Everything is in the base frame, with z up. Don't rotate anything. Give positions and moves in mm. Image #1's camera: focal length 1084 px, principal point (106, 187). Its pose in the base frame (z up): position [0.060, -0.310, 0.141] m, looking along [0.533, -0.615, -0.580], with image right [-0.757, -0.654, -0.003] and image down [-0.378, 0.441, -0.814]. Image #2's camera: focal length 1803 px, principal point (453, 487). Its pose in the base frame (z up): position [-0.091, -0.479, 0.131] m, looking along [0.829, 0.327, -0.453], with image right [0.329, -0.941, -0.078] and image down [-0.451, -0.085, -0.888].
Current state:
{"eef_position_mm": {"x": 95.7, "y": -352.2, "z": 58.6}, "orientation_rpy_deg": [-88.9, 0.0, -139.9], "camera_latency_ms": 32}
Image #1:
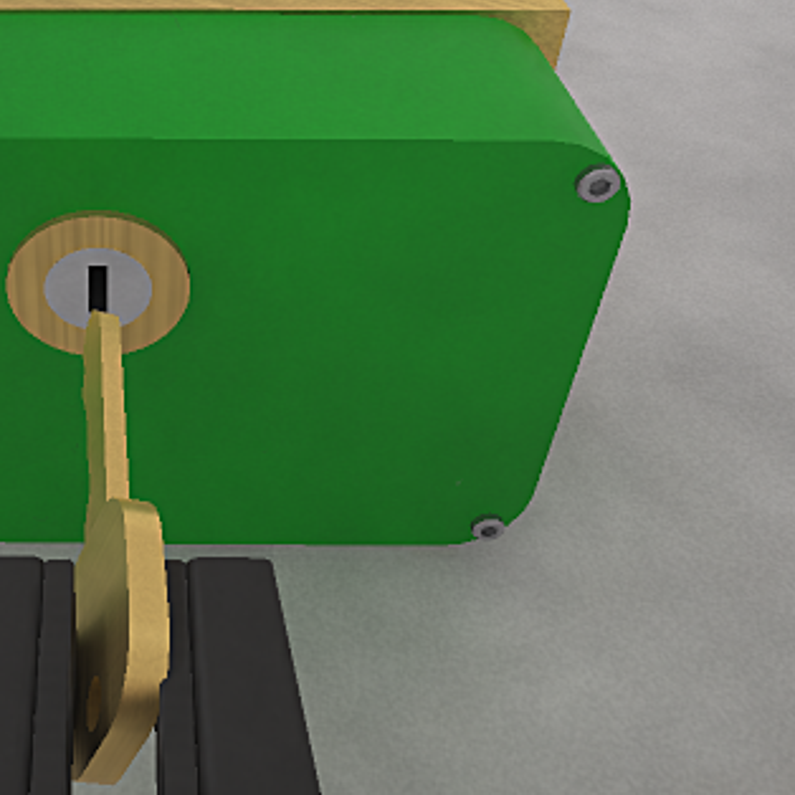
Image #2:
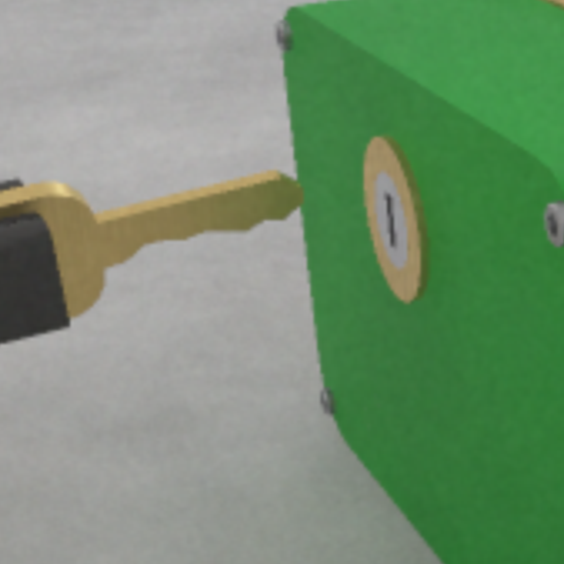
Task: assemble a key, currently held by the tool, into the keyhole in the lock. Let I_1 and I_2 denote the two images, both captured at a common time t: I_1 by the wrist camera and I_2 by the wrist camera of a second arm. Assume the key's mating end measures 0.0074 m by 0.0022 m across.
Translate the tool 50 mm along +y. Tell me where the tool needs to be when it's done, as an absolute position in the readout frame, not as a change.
{"x": 95.7, "y": -302.2, "z": 58.6}
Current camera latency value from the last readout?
32 ms
